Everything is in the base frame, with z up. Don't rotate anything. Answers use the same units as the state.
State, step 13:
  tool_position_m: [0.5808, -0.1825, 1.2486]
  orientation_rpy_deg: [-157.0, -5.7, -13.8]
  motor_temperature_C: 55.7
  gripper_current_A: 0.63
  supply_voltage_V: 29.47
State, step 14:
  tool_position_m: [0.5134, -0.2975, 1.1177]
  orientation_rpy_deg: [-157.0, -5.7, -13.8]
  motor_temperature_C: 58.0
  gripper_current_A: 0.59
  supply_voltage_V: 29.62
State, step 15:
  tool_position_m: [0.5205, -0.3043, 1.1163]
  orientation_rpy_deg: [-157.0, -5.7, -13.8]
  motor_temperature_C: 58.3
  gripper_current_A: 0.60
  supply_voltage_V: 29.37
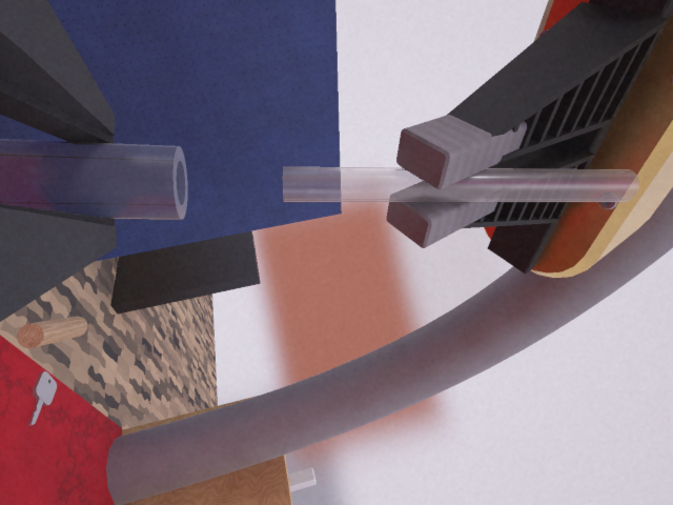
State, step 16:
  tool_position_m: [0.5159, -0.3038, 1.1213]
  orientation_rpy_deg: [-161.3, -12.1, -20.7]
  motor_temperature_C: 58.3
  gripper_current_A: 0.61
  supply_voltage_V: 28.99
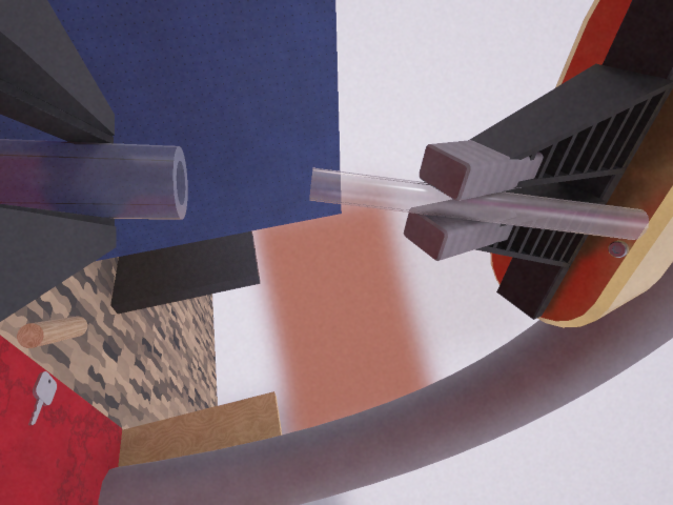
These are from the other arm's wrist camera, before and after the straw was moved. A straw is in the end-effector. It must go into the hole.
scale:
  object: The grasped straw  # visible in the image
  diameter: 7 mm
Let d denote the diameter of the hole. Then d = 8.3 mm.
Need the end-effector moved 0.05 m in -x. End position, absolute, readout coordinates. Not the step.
[0.4659, -0.3038, 1.1213]
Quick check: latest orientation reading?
[-161.3, -12.1, -20.7]
